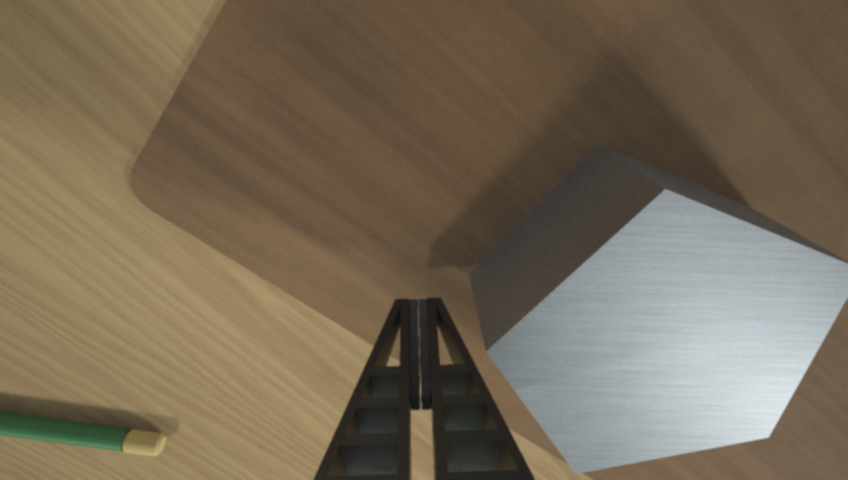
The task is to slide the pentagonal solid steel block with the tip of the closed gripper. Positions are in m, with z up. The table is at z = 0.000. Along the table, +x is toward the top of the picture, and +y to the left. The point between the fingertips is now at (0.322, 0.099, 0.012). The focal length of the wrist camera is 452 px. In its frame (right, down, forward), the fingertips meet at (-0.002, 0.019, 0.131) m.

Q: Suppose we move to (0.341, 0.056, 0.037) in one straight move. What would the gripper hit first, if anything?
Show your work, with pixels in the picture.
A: Path of the gripper's tip: (418, 306) to (612, 295)
Height above the table: 0.012 m to 0.037 m
After 0.006 m, a finger hits the pentagonal solid steel block at (491, 356).
Answer: The pentagonal solid steel block
